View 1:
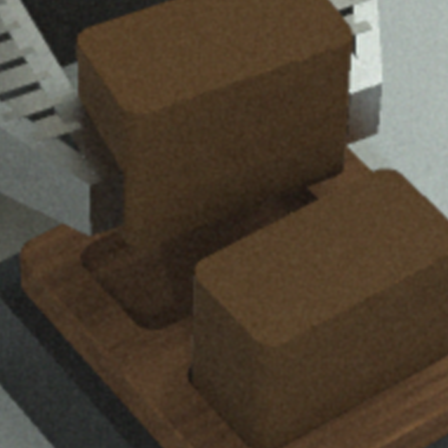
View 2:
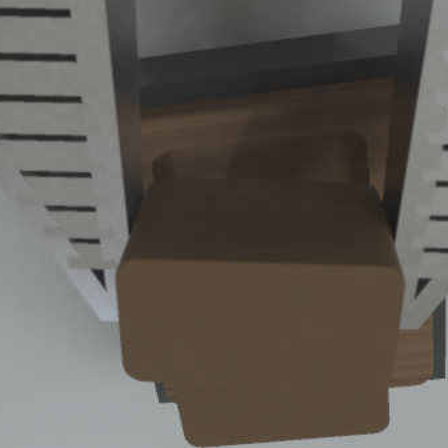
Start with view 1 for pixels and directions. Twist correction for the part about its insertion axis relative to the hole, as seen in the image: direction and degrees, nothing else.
counterclockwise 8°

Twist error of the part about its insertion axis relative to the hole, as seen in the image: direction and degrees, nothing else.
clockwise 8°
